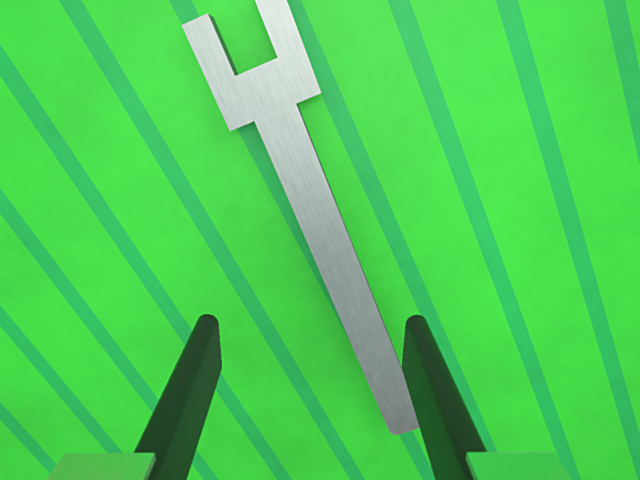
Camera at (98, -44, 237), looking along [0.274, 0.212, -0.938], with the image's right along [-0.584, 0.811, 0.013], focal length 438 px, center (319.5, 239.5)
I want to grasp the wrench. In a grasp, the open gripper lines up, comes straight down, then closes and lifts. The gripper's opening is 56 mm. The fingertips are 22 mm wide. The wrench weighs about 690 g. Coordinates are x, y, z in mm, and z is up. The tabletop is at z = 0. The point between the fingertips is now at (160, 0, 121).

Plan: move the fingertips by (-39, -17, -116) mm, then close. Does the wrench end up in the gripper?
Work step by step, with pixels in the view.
Open fingertips: (275, 149) and (382, 150)
Their height above the table: 5 mm
Way in: a finger hits the wrench at (264, 134).
Answer: No
